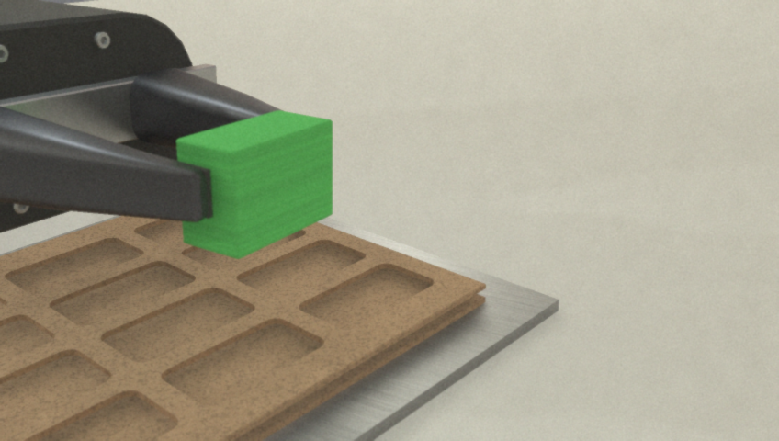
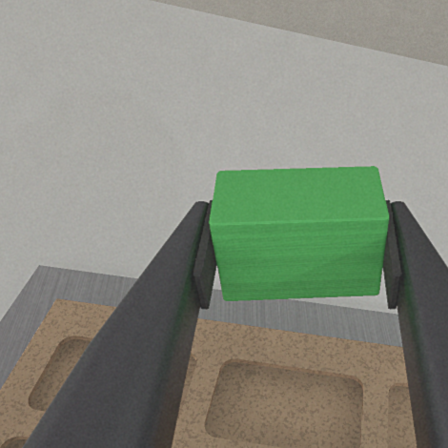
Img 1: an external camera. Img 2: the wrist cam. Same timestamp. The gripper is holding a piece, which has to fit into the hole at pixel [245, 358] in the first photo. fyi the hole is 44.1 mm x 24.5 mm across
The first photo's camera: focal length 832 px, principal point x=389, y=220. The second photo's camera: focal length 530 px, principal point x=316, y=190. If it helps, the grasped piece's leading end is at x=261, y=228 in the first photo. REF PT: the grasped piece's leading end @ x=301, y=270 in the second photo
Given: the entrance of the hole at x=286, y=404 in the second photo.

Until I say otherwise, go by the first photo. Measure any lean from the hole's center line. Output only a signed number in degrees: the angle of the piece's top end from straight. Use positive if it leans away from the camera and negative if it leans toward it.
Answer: 2

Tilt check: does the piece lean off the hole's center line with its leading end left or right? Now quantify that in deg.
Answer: Left, 3°

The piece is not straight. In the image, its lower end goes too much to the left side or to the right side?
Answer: left

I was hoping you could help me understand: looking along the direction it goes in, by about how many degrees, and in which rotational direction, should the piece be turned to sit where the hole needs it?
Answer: 10° clockwise

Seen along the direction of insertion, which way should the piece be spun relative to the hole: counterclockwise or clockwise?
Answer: It should be spun clockwise.

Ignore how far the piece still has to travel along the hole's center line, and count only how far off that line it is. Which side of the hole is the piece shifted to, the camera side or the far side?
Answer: The camera side, 11 mm.

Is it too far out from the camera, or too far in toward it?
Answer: Too far in toward the camera, 11 mm.

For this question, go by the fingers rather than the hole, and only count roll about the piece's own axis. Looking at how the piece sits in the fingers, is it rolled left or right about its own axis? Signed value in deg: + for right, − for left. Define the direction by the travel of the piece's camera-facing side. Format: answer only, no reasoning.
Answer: 3

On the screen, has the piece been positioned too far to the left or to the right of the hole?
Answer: It has been positioned too far to the right.

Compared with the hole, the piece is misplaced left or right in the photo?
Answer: Right
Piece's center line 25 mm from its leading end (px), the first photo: x=258, y=133
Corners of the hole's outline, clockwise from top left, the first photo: x=155, y=375, x=275, y=315, x=330, y=342, x=208, y=409
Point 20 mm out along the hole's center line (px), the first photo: x=239, y=296
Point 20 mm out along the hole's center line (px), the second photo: x=288, y=368
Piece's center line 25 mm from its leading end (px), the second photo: x=298, y=196
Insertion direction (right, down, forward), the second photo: [-0.05, 0.75, 0.65]
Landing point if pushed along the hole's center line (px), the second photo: x=295, y=364
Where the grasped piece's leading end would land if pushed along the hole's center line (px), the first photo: x=273, y=375

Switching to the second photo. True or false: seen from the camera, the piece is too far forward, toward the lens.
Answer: False

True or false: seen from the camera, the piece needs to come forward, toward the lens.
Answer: True

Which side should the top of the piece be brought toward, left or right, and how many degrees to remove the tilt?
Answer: Right, 3°

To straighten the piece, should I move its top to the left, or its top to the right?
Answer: Top to the right
